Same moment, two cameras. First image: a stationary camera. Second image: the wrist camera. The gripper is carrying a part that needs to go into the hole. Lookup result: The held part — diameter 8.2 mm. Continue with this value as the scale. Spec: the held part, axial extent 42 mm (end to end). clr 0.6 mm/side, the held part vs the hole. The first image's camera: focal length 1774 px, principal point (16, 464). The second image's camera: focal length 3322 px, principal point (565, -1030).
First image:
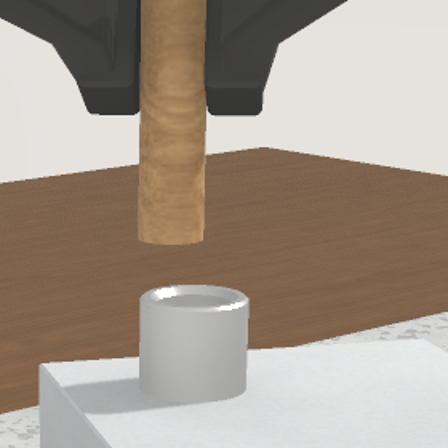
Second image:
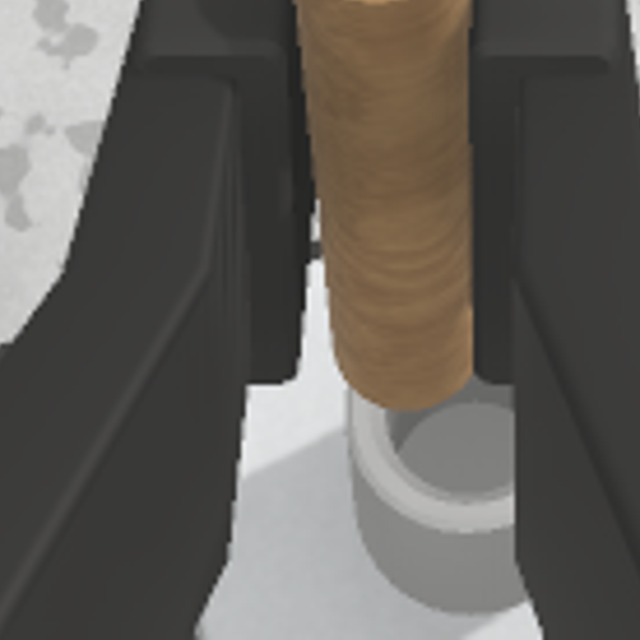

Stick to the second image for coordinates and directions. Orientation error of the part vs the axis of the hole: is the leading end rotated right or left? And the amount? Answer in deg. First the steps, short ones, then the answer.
Leading end at (408, 334)
30 mm back along its center line: (388, 54)
If it were straight, that would be at (387, 56)
The difference has a component of 1.0 px right
At about 21.05 px/mm, that's 1.0 / 21.05 = 0.0 mm
Its top leans asin(0.0 / 30) = 0° that way
Answer: 0°
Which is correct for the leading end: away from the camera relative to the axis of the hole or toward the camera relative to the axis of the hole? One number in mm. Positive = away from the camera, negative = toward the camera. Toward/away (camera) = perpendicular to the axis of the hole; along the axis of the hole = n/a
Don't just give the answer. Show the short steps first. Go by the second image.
The second image: leading end at (408, 334), hole at (469, 401)
The first image: leading end at (170, 238), hole at (194, 296)
Let g be the gap along the axis, d the offset away from the second image's camera, and s the offset to the right in the second image
s ≈ -3.1 mm
In the second image it looks 3.5 mm out along the axis: 0.39 g + 0.92 d + 0.02 s = 3.5
In the first image it looks 7.2 mm out along the axis: 0.97 g + 0.23 d + 0.01 s = 7.2
Solving: g = 7.3 mm, d = 0.8 mm
Answer: 0.8
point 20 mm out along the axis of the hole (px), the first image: (197, 137)
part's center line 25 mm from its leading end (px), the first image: (174, 35)
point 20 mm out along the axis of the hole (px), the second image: (461, 233)
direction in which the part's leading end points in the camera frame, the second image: [0.00, 0.73, 0.69]
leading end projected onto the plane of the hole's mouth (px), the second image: (412, 392)
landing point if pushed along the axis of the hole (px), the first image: (169, 294)
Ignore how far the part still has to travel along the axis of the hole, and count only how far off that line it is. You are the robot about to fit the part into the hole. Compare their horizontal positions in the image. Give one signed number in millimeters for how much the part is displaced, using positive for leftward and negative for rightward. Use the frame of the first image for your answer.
+3.1 mm
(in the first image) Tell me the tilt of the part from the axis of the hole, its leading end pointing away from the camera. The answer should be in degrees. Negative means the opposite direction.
0
